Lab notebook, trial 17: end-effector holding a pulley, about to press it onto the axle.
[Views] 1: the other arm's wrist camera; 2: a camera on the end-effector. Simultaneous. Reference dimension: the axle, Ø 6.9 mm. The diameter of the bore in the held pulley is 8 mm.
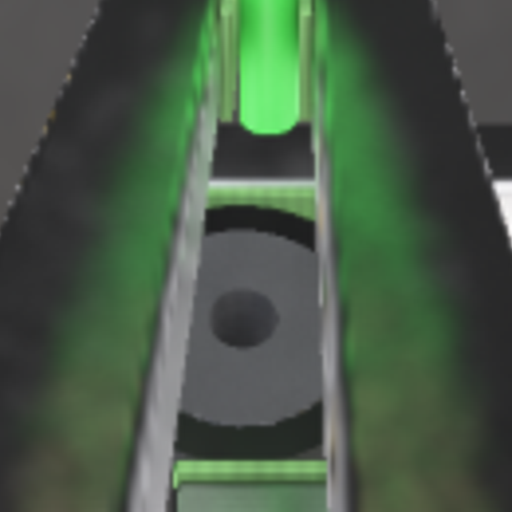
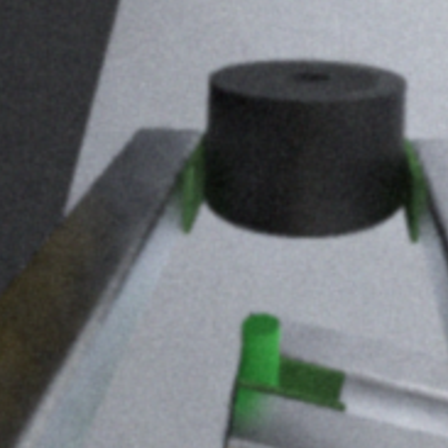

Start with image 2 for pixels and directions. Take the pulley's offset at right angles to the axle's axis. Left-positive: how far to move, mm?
6.7 mm
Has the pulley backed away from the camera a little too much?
Yes
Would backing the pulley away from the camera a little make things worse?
Yes
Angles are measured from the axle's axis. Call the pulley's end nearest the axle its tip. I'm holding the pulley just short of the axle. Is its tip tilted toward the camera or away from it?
Toward the camera.
